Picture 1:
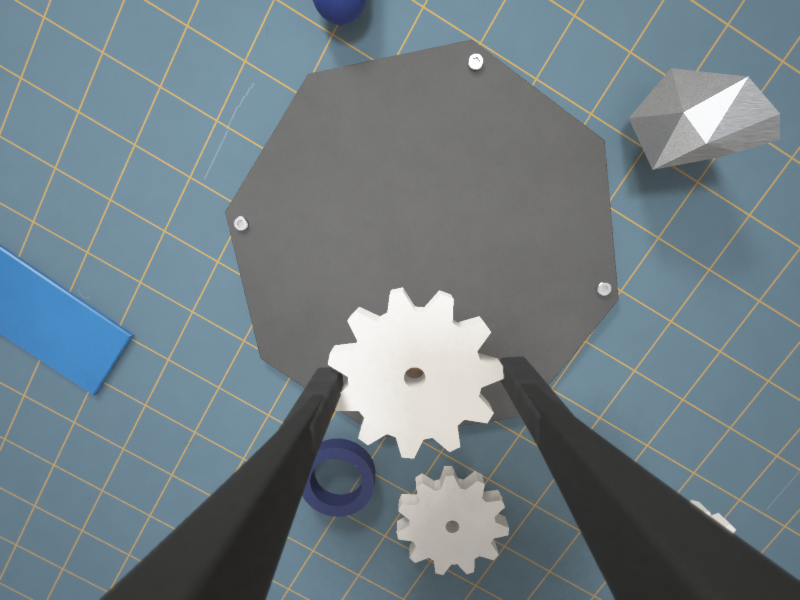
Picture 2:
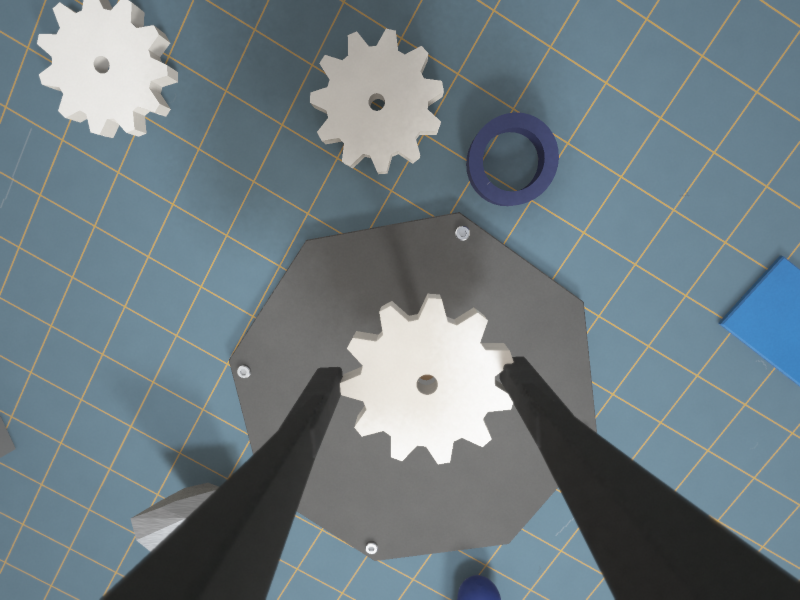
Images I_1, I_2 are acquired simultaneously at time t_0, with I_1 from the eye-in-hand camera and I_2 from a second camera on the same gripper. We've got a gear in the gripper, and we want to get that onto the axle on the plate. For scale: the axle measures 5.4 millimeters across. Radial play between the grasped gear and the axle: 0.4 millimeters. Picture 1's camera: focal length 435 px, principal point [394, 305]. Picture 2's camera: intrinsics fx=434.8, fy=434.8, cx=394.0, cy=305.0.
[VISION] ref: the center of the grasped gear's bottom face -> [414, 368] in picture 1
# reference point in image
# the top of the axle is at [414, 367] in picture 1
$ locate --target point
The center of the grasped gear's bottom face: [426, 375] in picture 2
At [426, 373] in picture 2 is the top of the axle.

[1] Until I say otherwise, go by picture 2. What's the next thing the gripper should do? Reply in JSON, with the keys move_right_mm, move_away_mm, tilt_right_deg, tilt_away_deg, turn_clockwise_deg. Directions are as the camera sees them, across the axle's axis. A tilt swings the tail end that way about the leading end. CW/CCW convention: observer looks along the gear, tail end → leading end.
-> {"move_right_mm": 0.1, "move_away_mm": -0.2, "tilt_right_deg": 0, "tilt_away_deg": 0, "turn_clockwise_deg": 0}
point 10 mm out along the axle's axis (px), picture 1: [414, 379]
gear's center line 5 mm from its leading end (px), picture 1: [414, 374]
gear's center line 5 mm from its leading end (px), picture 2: [426, 381]
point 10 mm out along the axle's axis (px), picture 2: [427, 385]
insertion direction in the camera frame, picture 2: [0.04, -0.19, 0.98]
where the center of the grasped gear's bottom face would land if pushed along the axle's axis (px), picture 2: [426, 373]
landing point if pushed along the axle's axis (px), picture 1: [414, 367]
